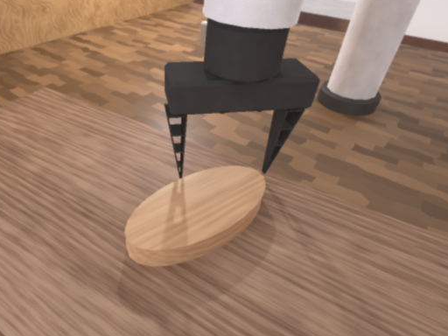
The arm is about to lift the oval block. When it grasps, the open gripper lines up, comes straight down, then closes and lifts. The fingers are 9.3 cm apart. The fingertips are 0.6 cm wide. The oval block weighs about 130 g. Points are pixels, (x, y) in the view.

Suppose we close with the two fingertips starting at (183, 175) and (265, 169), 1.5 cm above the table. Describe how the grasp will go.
A finger catches its edge, and pushes it aside.
